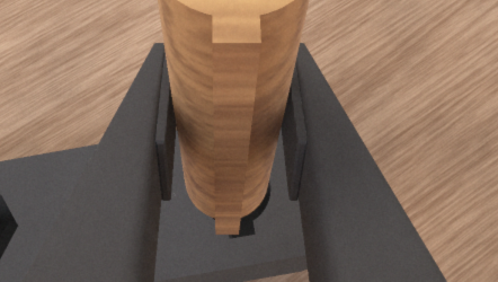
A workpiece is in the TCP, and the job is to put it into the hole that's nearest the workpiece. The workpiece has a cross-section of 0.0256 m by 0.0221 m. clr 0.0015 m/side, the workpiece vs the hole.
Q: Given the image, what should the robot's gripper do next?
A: Swing the workpiece's tail end 5.7° left and 4.1° toward the bottom of the picture, pivoting on its bottom. Turn it 8.2° counterclockwise, as seen from its tail end. Move the workpiece 1.3 mm left and 8.9 mm toward the top of the picture. Then slide it straight in.
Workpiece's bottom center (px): (226, 176)
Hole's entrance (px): (234, 187)
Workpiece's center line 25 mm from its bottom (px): (227, 139)
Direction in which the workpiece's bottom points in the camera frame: [0.00, 0.58, 0.81]
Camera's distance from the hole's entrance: 20.1 cm
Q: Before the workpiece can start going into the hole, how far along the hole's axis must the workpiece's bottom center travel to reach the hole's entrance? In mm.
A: Can't tell exactly from nearly end-on: roughly 30 to 51 mm. A side view would help.
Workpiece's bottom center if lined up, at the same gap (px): (221, 144)
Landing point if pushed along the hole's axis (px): (238, 214)
